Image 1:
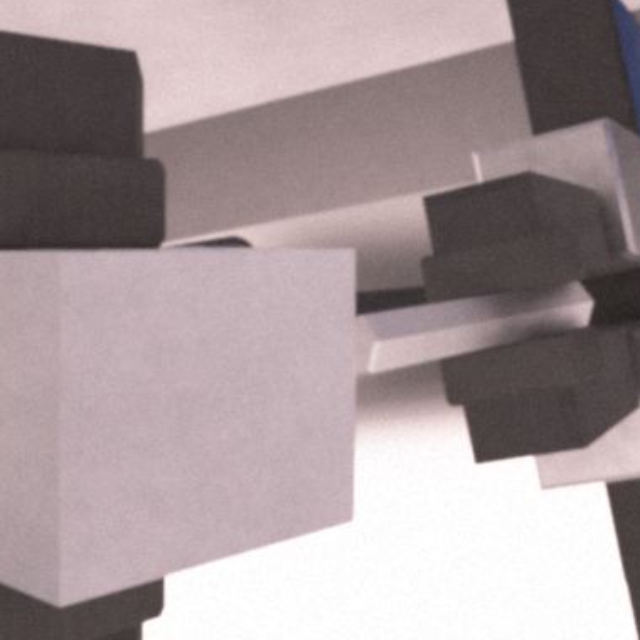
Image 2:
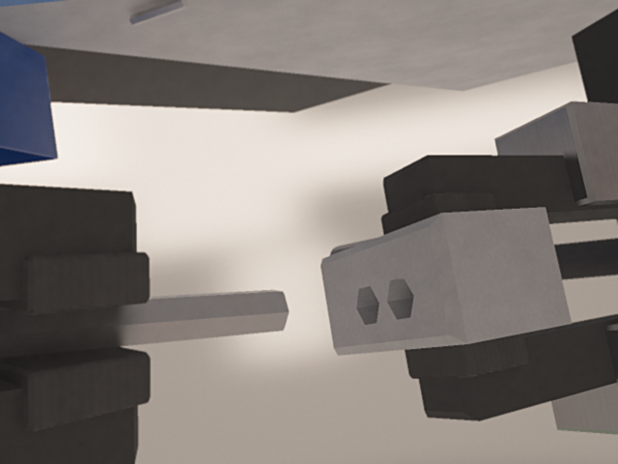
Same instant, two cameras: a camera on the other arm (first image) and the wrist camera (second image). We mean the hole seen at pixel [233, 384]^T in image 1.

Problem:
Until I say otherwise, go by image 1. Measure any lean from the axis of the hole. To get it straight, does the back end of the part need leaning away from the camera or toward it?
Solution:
Toward the camera
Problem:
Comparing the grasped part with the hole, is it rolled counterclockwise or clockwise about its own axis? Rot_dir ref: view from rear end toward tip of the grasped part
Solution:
clockwise
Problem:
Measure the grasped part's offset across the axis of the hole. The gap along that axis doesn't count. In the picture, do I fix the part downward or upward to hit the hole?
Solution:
Fix it downward in the picture.
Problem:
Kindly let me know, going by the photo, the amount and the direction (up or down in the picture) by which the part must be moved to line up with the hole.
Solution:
Down, 2 mm
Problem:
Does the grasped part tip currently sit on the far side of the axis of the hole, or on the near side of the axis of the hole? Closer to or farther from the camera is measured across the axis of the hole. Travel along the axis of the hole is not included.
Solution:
far side
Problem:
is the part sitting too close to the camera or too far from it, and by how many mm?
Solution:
too far from the camera, 7 mm
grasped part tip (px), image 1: [352, 347]
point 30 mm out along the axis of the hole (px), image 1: [456, 354]
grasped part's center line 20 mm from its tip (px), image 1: [467, 325]
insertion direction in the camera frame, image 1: [-0.64, 0.00, -0.77]
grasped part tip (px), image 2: [280, 309]
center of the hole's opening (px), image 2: [367, 305]
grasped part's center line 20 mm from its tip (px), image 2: [156, 319]
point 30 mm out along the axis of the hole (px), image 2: [214, 327]
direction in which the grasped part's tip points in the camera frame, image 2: [0.87, 0.00, 0.50]
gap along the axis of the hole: 21 mm
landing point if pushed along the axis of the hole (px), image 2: [387, 295]
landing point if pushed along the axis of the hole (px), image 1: [184, 365]
